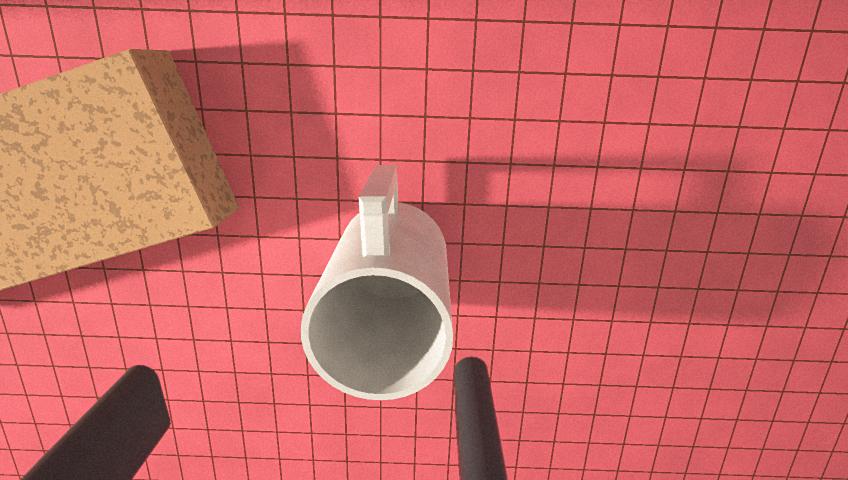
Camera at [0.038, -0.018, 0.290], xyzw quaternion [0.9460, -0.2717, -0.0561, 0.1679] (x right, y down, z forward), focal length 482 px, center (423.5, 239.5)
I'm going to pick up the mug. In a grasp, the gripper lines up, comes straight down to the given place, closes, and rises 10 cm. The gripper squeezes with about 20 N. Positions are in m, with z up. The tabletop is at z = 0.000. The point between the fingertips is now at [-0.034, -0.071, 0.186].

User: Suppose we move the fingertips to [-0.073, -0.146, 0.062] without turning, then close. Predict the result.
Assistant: The fingers miss it, and close on air.

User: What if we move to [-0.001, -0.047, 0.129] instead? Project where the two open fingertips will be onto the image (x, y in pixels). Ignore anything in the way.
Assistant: [272, 201] and [493, 194]

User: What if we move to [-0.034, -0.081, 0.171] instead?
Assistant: [212, 388] and [468, 382]

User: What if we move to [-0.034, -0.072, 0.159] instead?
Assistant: [210, 345] and [452, 339]

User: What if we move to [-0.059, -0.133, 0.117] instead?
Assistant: [298, 419] and [470, 415]

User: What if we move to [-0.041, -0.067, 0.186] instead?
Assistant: [133, 398] and [421, 392]

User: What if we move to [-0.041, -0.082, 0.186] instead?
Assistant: [173, 436] and [452, 431]

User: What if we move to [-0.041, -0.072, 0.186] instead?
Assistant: [146, 410] and [431, 404]

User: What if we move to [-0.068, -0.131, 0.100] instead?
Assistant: [290, 400] and [450, 396]
